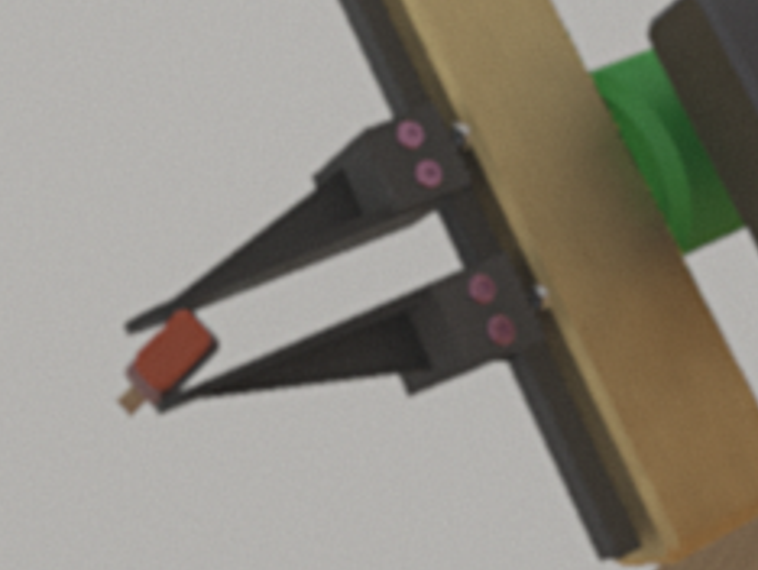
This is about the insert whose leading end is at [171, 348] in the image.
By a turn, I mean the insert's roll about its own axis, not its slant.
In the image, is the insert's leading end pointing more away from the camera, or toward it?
toward
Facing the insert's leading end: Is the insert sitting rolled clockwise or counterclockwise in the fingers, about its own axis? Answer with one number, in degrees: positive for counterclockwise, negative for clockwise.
21
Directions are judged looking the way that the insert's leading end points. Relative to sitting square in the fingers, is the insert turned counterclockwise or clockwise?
clockwise
